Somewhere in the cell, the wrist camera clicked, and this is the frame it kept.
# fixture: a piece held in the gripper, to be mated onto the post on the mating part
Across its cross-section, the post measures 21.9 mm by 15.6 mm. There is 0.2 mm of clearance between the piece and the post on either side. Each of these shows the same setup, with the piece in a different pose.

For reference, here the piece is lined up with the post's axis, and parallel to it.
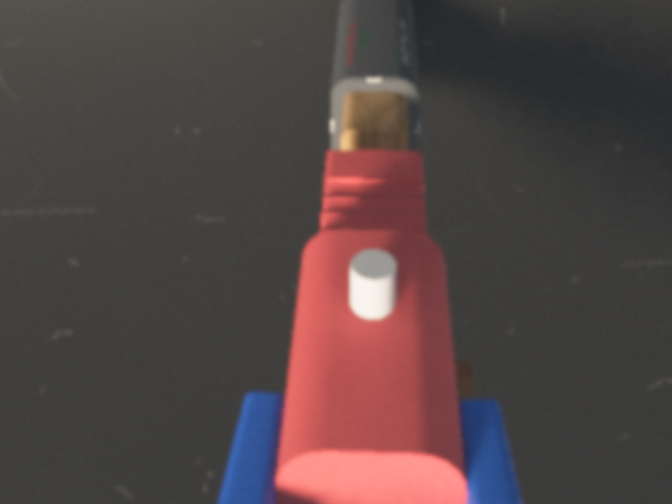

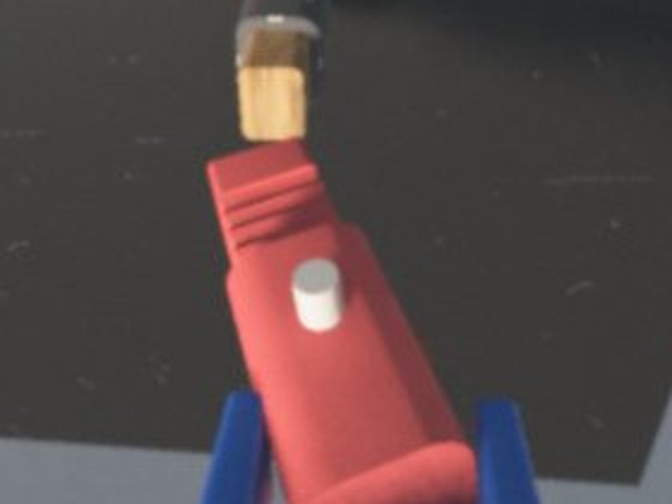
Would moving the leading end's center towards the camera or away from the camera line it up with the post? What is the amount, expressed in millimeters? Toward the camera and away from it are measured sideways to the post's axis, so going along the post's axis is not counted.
0.6 mm towards

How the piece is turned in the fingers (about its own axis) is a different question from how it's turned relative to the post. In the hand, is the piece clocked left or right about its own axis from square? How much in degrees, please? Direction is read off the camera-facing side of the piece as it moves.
7° left

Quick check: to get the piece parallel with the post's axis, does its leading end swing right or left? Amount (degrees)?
20° right

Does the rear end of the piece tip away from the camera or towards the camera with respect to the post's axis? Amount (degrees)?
6° towards
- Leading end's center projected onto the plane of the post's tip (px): (279, 107)

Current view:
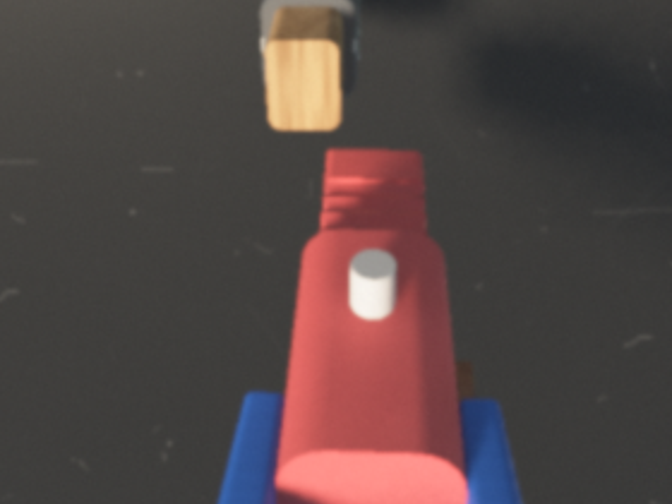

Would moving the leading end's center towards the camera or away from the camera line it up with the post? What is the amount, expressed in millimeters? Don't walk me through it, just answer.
25.3 mm towards

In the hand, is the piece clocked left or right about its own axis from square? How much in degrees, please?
0°

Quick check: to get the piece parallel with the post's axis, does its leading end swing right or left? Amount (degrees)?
0°

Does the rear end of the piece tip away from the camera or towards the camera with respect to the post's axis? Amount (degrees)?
0°
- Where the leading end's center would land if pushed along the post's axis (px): (374, 189)

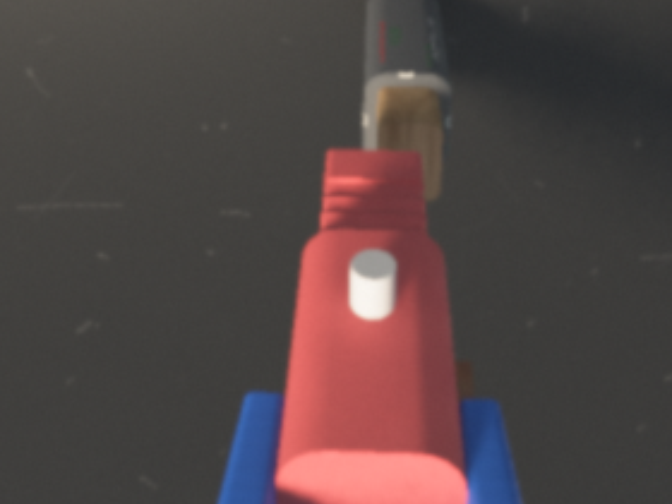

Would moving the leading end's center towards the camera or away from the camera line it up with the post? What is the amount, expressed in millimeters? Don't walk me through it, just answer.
2.4 mm away

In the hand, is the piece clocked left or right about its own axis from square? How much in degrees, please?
0°

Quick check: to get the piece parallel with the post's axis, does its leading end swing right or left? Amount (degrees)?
0°

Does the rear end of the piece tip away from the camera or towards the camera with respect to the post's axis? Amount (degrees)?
0°
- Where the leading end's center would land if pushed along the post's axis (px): (374, 154)

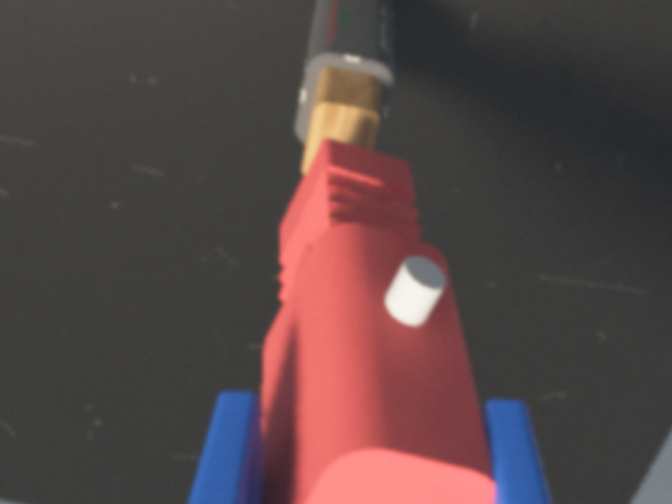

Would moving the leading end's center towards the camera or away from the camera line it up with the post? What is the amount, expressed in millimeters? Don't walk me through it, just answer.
1.7 mm towards

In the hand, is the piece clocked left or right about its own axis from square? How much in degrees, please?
23° right

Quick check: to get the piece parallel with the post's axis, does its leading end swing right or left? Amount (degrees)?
6° right

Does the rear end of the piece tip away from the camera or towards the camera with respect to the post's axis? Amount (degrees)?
1° away
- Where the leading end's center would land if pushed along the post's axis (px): (347, 152)

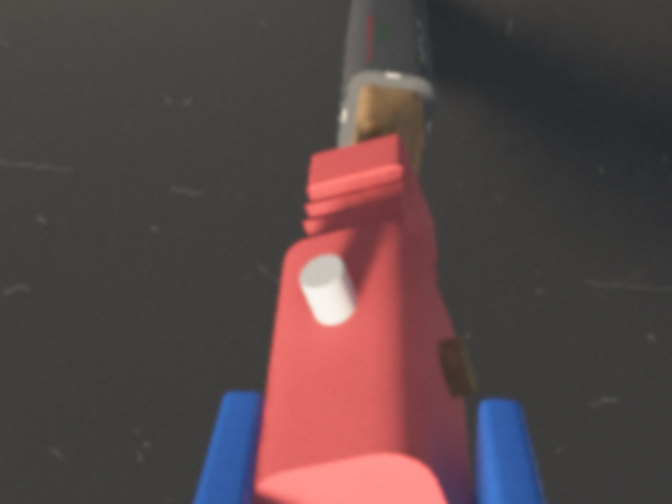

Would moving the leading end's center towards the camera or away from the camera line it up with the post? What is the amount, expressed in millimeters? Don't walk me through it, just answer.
1.5 mm away

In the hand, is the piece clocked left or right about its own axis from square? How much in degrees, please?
18° left

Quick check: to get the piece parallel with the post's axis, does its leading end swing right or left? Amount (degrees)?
0°

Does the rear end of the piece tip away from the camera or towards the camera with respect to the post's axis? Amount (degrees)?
2° away
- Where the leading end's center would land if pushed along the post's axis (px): (374, 159)

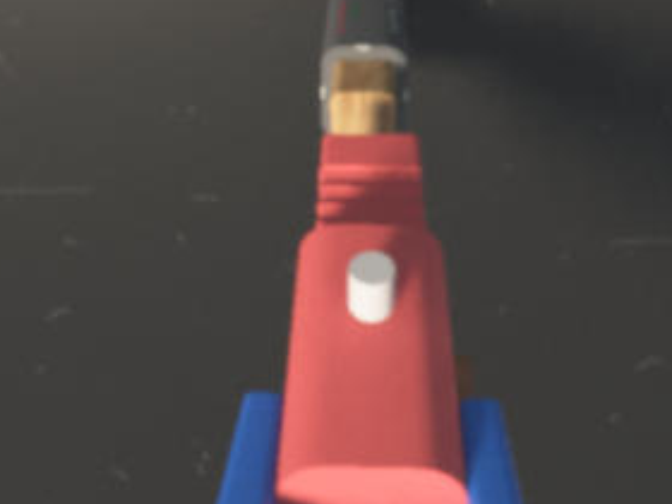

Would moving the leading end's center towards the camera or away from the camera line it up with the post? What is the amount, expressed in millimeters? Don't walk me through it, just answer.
0.1 mm towards

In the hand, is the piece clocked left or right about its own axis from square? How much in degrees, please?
0°

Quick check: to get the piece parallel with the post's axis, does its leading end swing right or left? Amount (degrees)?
1° right

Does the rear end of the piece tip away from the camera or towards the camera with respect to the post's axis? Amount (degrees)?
5° away
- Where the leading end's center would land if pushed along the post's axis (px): (371, 133)

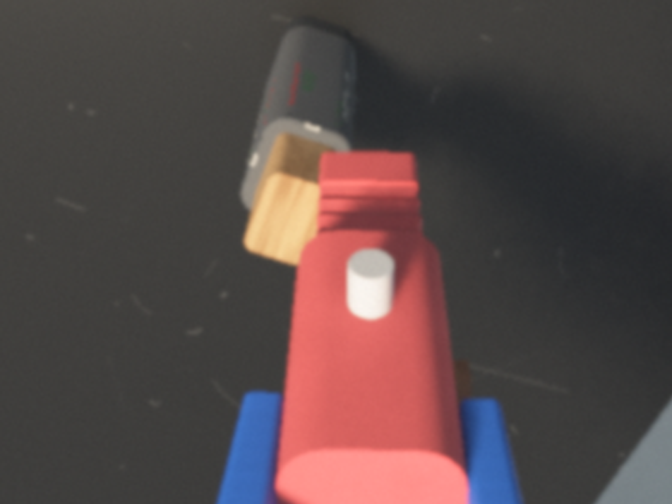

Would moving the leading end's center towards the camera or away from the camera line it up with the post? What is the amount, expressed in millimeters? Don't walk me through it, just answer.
6.4 mm away

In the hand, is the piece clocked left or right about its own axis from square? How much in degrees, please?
0°

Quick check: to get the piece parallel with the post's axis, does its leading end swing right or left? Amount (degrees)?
1° right

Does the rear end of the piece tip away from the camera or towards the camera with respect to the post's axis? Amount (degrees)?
1° away
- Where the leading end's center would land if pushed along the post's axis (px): (367, 202)
